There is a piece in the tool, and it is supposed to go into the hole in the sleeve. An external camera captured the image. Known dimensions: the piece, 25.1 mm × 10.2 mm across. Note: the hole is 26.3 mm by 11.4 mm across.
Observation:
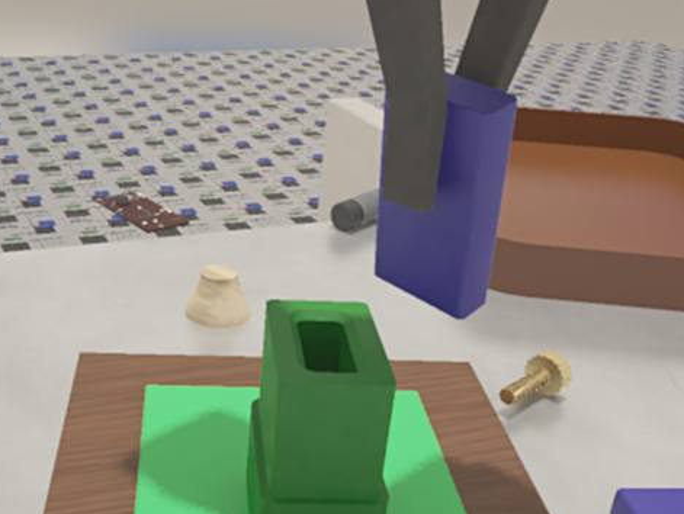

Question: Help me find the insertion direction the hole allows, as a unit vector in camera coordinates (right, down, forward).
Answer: [-0.05, 0.89, 0.45]
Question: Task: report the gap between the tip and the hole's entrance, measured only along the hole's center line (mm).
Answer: 14 mm
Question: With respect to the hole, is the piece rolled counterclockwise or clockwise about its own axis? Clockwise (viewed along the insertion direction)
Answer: Counterclockwise
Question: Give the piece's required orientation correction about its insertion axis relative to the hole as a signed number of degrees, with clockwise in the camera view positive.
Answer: 41°
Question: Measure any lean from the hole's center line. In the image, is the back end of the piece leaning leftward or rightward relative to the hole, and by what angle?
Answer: Leftward, 3°
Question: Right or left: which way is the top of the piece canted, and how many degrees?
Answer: Left, 3 degrees
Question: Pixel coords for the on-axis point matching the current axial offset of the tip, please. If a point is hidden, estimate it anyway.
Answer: (332, 285)
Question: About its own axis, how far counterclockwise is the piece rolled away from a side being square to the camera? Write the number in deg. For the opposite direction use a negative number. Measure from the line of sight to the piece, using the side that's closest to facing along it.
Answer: -34
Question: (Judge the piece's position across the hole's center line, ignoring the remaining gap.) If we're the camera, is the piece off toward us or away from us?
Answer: away from us
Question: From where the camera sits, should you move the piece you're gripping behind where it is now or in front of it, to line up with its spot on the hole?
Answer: In front
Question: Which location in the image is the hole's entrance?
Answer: (326, 339)
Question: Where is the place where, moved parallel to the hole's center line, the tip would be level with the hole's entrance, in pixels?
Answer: (419, 341)
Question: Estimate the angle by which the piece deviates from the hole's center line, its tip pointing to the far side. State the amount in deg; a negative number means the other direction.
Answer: 13
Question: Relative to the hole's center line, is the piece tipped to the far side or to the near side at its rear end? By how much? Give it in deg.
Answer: Near side, 13 degrees
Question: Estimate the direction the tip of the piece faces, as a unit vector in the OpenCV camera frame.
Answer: [0.05, 0.78, 0.63]
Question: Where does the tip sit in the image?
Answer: (428, 287)
